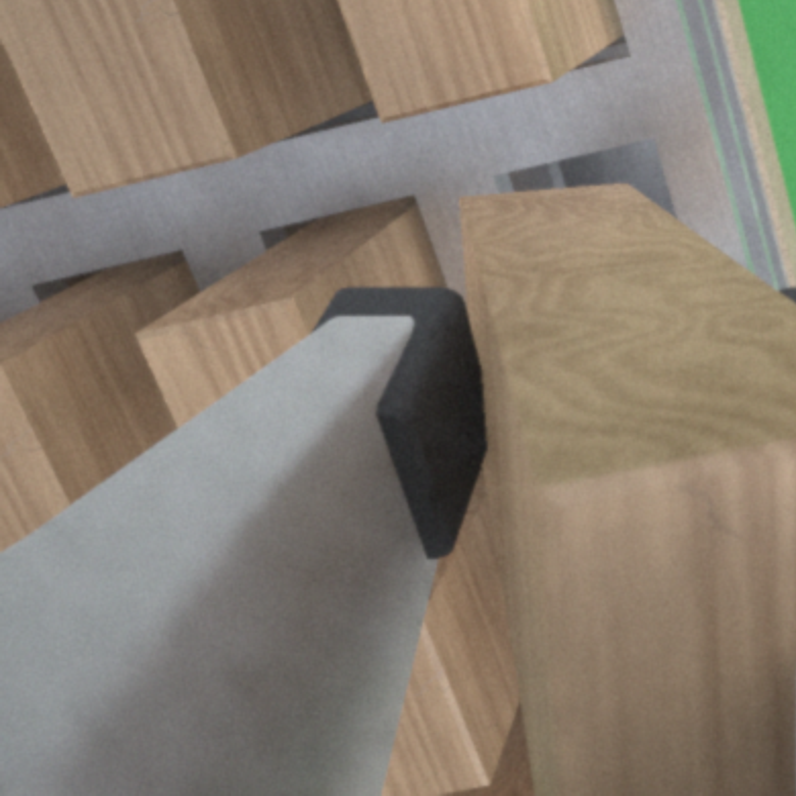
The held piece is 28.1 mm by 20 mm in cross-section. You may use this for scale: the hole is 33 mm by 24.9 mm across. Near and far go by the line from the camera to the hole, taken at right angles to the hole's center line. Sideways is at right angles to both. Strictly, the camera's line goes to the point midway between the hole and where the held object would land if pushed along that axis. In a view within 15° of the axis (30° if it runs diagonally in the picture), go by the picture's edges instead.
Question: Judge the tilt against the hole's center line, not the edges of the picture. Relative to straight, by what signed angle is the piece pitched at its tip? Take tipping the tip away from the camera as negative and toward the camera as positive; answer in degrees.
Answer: -17°
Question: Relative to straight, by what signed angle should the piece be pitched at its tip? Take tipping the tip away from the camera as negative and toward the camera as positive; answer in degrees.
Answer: +17°
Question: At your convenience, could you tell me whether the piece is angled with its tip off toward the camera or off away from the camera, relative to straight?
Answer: Away
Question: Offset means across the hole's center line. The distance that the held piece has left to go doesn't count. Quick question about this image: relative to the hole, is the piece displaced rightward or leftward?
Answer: It's displaced leftward.
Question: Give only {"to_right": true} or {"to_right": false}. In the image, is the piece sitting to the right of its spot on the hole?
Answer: {"to_right": false}
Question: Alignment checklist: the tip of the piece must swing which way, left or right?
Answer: right
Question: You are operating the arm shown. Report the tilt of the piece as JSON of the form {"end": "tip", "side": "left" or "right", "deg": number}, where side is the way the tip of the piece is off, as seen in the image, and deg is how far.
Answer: {"end": "tip", "side": "left", "deg": 15}
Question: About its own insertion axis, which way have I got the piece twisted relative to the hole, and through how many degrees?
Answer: Clockwise, through 14 degrees.
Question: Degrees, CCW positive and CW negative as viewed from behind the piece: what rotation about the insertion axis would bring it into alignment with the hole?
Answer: 14°
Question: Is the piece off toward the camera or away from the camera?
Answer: toward the camera
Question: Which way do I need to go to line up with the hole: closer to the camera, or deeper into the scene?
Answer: Deeper into the scene.
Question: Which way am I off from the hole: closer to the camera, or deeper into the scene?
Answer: Closer to the camera.
